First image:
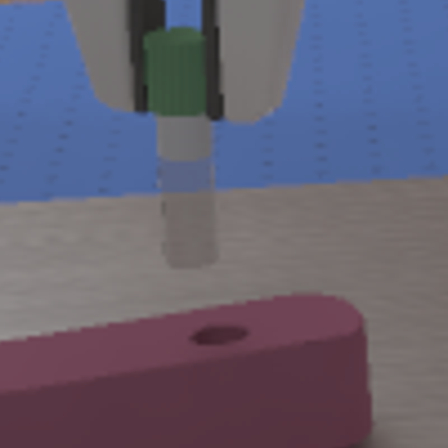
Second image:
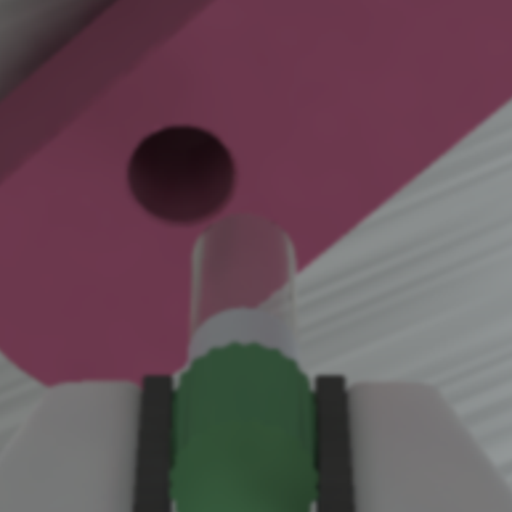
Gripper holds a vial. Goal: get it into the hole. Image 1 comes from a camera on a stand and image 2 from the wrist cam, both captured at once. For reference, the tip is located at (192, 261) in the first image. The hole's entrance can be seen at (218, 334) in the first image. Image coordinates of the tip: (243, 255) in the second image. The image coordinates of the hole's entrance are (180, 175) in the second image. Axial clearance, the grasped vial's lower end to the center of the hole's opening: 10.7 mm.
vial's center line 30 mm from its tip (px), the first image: (181, 74)
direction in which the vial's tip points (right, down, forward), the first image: [0.00, 0.94, 0.34]
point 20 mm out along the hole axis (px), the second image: (186, 281)
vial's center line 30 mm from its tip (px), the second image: (243, 441)
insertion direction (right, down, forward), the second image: [-0.04, -0.40, 0.92]
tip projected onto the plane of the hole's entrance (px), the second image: (238, 200)
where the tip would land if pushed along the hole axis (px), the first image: (198, 326)
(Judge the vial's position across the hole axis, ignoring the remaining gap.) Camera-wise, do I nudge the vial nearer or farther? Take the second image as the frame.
nearer
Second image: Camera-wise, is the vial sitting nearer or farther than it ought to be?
farther
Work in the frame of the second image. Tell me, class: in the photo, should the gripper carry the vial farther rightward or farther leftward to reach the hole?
It should carry it farther leftward.
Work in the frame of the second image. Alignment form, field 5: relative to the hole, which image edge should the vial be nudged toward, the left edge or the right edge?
Left edge
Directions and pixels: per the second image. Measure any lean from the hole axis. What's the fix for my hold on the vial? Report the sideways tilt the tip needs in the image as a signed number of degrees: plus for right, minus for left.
-2°
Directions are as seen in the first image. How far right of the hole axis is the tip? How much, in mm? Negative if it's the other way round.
-3
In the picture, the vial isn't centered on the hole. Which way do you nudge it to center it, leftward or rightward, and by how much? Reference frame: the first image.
Rightward, 3 mm
